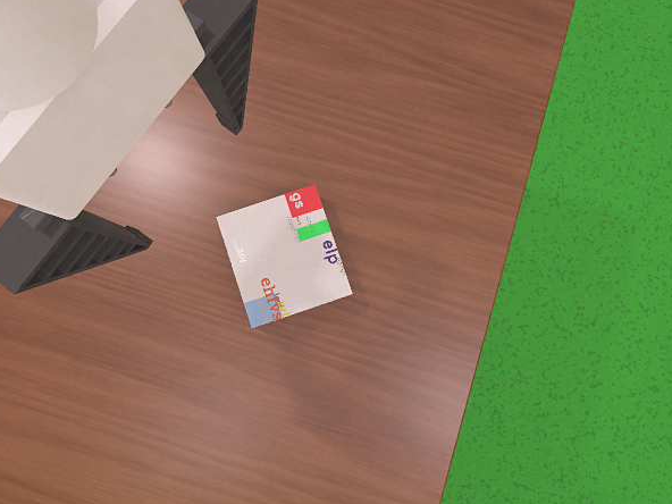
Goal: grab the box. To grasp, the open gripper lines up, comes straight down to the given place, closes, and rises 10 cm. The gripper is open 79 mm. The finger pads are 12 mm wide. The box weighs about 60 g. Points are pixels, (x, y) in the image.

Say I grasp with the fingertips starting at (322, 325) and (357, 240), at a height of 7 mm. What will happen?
It slips out as the fingers close.
